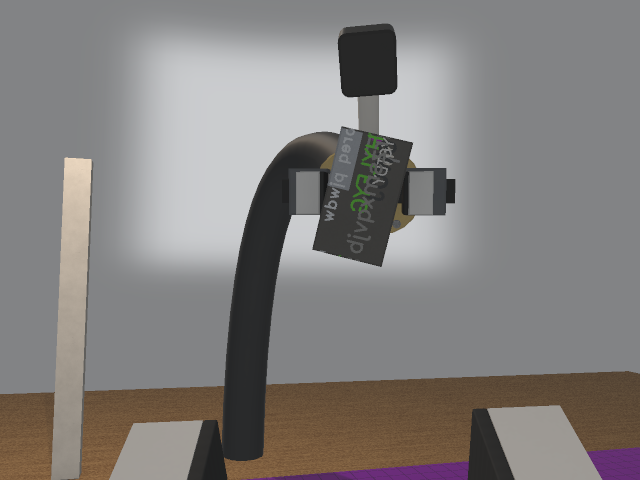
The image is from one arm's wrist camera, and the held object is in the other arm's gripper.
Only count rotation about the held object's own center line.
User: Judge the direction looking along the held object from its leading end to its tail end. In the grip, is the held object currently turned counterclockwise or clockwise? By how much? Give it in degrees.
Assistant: 13.5° clockwise
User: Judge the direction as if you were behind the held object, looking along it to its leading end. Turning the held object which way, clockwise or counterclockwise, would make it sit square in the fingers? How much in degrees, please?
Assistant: 13.5° clockwise
